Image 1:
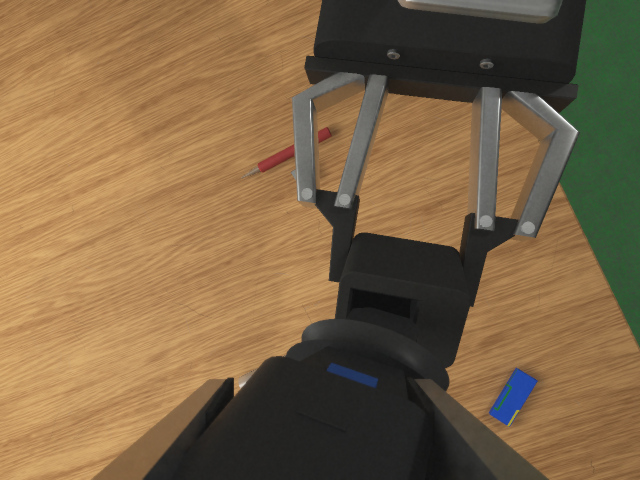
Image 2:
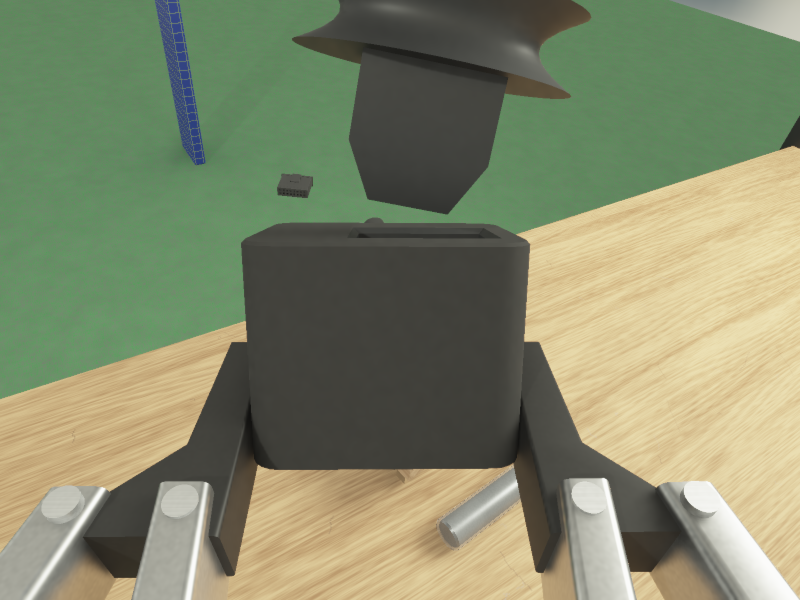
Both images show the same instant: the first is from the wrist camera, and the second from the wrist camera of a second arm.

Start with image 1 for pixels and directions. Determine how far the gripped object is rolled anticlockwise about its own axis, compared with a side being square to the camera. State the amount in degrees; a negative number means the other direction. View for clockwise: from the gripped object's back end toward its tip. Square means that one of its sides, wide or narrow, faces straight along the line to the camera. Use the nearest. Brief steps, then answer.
Across its tip, its midline runs from (369, 318) to (407, 329)
Square to the camera, that would run from (370, 315) to (406, 332)
So it's rolled about 11° anticlockwise
Final answer: 11
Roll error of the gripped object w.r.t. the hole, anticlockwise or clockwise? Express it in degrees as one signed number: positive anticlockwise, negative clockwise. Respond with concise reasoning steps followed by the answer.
Across its tip, its midline runs from (369, 318) to (407, 329)
Matched to the hole, that would run from (369, 318) to (407, 329)
So it's rolled about 0°
Final answer: 0
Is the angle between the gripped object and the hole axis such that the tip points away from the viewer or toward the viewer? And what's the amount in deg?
3 degrees away
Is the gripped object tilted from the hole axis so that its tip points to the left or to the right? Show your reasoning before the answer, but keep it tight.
Tip at (387, 323)
50 mm back along its center line: (338, 431)
If it were straight, that would be at (376, 448)
The difference has a component of 39.4 px to the left
At about 4.45 px/mm, that's 39.4 / 4.45 = 8.9 mm
Its back end leans asin(8.9 / 50) = 10° that way, so its tip points to the right
Final answer: Right
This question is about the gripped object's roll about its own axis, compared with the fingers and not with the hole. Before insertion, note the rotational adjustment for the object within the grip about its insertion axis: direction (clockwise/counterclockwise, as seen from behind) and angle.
Counterclockwise, 7°
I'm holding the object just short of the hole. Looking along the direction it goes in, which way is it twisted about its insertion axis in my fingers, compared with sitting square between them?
Clockwise
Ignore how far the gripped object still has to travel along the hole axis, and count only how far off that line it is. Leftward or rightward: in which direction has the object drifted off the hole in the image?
Rightward
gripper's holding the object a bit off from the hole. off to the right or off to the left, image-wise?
to the right
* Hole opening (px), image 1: (381, 314)
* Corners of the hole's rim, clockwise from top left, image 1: (352, 290), (417, 302), (409, 337), (347, 325)
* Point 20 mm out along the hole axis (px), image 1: (377, 350)
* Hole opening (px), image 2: (421, 232)
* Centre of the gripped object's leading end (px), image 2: (407, 204)
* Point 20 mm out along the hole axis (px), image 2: (423, 106)
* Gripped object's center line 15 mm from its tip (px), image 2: (425, 110)
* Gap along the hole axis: 4.5 mm
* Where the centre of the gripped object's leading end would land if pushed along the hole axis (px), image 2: (406, 232)
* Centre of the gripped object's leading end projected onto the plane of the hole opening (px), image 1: (388, 316)
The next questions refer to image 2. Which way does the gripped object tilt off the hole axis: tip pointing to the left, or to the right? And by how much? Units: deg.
10 degrees left
